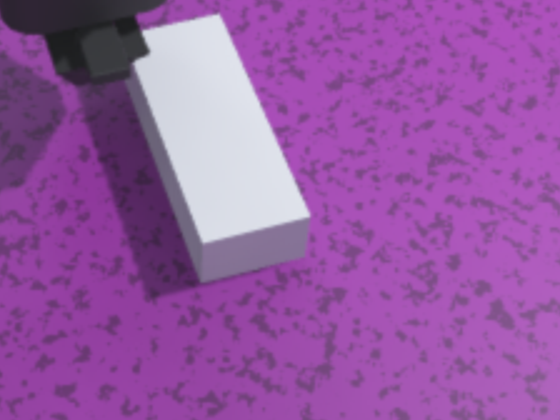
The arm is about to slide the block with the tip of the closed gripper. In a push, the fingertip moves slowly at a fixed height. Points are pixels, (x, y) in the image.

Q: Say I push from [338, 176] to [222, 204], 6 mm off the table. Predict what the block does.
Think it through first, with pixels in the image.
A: In the image, it goes mostly left.
The center of mass is at [210, 142]. Projected to the push's height, it's at [210, 152].
The push's line passes below the center of mass.
Pushing left, below the center of mass, turns it clockwise.
Answer: It slides, and turns clockwise by about 25° (seen from above).
